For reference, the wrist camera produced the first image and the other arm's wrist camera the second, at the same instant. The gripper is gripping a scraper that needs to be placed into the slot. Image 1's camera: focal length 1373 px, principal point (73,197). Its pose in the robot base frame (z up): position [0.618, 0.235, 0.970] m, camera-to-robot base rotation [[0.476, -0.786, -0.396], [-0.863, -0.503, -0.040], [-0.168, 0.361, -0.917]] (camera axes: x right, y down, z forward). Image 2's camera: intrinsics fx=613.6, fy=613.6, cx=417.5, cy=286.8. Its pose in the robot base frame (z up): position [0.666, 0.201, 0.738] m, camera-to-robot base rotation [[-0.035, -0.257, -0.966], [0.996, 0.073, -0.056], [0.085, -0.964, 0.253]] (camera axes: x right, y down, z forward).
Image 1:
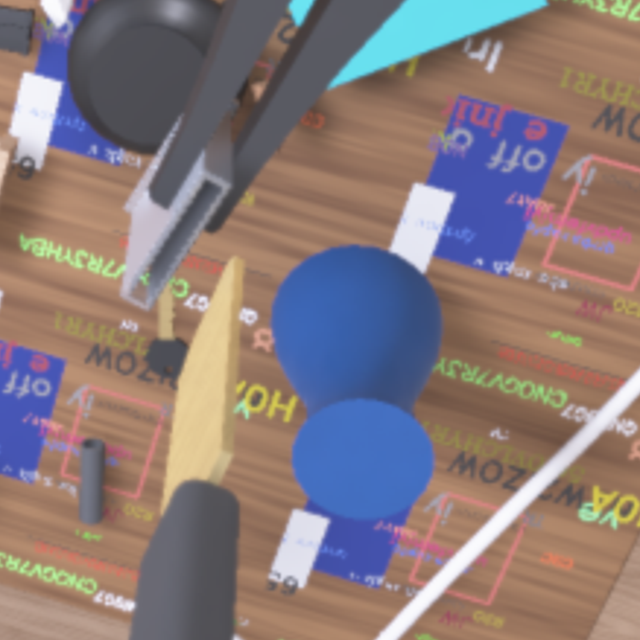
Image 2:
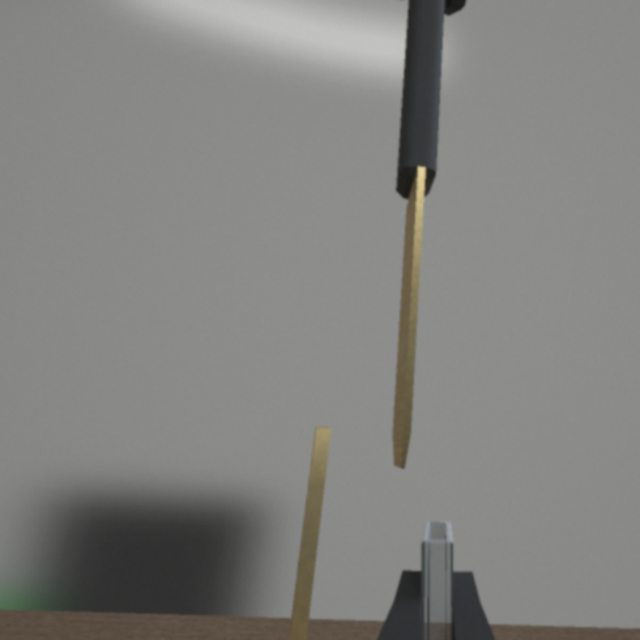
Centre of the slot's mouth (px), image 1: (175,243)
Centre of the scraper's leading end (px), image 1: (212,302)
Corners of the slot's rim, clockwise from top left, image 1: (205,178), (223,187), (146,305), (129,296)
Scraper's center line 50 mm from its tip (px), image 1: (198,443)
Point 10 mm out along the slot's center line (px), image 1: (174,264)
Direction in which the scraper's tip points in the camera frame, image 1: [0.14, -0.37, 0.92]
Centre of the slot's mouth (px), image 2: (437,530)
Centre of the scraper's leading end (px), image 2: (399,467)
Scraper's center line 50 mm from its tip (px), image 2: (410,268)
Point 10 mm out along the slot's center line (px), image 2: (437,485)
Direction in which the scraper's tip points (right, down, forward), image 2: [-0.05, 0.97, -0.25]
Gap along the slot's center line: 14.1 mm
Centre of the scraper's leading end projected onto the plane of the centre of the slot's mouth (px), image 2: (398,528)
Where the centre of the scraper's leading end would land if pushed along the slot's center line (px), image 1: (212,270)
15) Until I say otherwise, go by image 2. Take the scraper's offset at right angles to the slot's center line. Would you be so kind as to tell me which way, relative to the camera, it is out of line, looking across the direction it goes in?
Away from the camera
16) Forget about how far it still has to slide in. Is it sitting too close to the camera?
No
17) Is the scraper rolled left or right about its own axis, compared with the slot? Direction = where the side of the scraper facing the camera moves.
Right
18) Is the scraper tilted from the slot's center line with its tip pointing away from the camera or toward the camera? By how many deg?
0°
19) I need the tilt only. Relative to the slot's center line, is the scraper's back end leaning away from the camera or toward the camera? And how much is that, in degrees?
0°
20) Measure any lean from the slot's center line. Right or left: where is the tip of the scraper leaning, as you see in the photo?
left
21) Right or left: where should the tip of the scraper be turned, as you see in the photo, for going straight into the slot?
right
